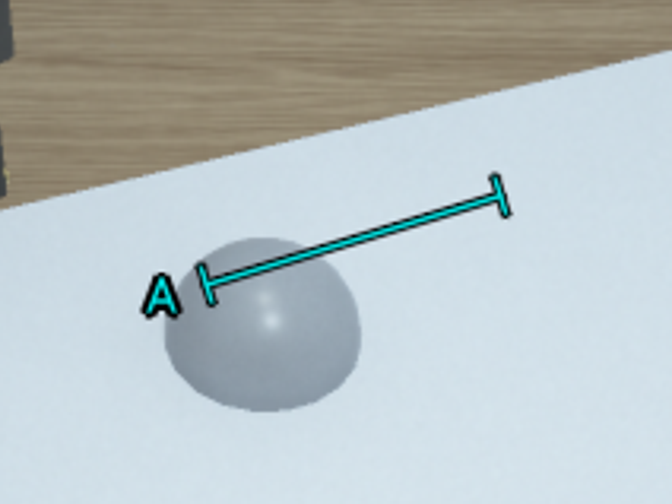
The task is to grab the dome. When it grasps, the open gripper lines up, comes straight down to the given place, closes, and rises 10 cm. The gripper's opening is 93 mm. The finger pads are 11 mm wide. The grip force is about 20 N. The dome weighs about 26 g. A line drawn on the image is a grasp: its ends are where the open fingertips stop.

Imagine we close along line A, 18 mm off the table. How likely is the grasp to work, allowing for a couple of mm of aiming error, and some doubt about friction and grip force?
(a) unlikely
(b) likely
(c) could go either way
a
